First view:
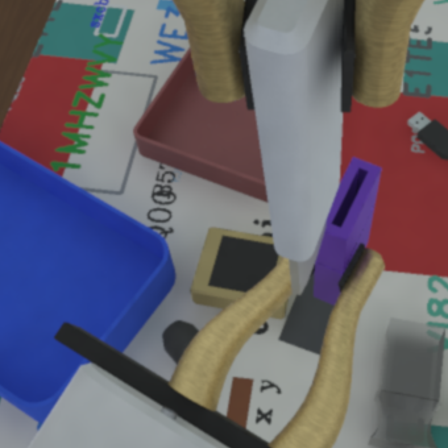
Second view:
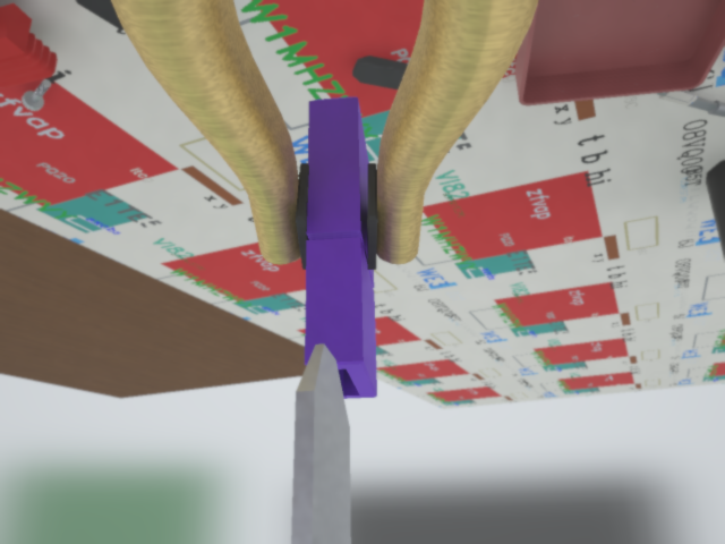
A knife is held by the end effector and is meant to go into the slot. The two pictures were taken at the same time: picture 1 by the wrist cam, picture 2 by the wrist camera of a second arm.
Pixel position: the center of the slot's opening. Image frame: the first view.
(350, 196)

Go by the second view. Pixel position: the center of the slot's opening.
(344, 383)

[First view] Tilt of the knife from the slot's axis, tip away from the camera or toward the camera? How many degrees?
away, 3°

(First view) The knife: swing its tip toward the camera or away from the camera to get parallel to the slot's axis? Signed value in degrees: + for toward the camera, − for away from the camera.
3

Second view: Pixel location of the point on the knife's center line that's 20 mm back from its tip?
(324, 509)

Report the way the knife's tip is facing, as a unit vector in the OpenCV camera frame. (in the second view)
[-0.02, -0.90, 0.44]

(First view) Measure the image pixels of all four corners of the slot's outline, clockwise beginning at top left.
(358, 167), (368, 171), (341, 227), (331, 223)

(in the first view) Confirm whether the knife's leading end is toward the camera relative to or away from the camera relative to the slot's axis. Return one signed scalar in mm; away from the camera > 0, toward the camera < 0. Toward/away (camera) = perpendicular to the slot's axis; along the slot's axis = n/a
-25.0

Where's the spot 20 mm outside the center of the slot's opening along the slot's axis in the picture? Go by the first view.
(354, 160)

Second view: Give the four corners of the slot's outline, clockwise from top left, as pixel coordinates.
(327, 369), (346, 368), (359, 395), (343, 395)

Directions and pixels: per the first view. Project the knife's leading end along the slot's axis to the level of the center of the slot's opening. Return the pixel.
(309, 273)

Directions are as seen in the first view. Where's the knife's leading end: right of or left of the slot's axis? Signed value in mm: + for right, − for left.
-9.6

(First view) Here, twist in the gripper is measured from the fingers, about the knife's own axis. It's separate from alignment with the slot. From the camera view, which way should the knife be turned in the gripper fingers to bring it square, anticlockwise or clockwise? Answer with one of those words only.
anticlockwise

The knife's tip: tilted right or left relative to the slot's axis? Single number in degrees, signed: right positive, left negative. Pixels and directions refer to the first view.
1

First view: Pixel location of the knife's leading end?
(309, 270)

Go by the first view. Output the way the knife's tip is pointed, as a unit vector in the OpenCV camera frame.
[-0.02, 0.50, 0.87]

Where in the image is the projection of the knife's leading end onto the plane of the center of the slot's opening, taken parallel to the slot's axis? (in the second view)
(326, 340)

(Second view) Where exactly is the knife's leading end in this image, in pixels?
(326, 352)

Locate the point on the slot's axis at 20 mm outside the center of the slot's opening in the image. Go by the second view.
(346, 505)

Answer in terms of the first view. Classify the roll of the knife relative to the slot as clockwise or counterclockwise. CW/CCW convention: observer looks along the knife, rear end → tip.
counterclockwise
